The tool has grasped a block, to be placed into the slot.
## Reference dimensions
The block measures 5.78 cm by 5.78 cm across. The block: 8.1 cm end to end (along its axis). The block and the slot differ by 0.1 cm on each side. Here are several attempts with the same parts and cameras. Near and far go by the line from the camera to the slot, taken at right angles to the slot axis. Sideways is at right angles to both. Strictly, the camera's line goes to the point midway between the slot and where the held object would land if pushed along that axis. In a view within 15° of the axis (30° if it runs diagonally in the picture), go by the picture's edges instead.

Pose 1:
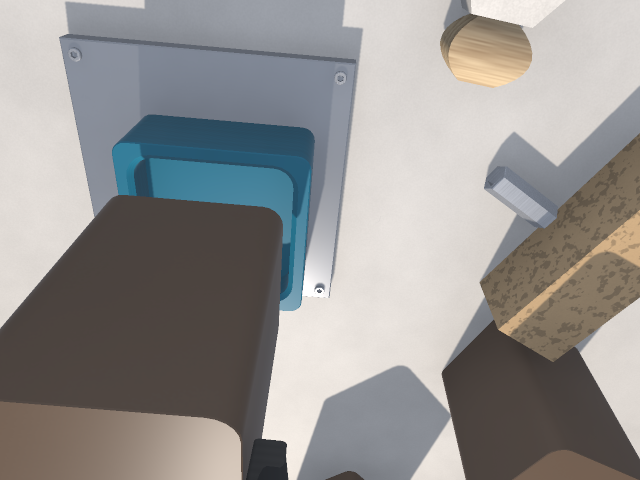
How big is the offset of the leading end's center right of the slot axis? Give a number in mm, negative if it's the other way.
-0.2

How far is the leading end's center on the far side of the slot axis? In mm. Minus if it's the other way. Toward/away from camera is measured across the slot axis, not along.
-0.1

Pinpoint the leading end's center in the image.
(198, 273)

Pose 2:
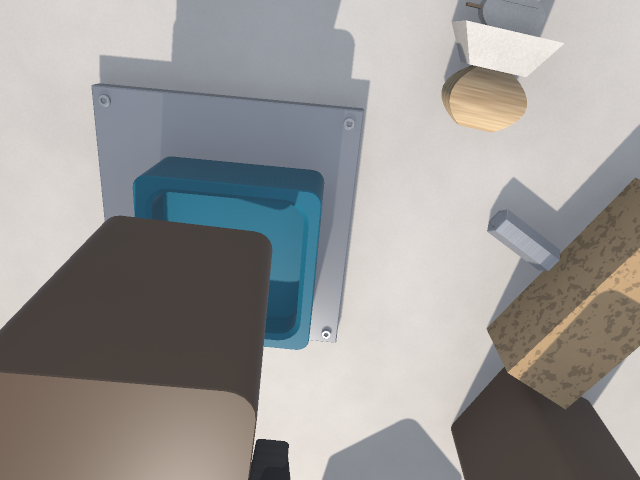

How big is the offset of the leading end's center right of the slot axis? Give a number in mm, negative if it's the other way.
-8.3

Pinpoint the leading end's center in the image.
(185, 297)

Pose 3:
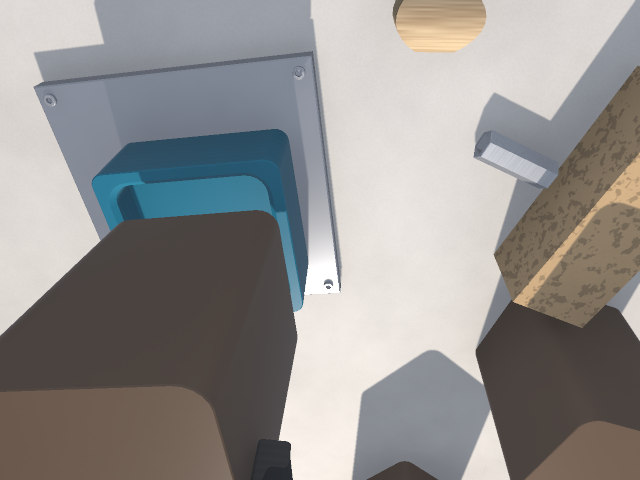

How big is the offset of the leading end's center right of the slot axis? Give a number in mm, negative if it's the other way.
+7.5

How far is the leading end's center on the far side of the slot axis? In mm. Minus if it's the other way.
-4.7

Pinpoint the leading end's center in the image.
(209, 288)
